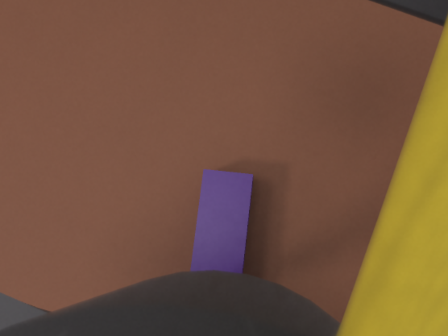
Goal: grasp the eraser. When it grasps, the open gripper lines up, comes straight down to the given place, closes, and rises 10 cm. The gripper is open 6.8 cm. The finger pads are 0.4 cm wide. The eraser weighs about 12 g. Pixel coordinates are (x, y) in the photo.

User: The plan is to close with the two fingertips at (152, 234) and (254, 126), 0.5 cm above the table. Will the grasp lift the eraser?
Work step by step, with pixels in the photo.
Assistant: Way in: clear.
The fingers overlap it by 0.7 cm from their tips.
They only catch its edge, so the first finger pushes it aside.
Answer: No.
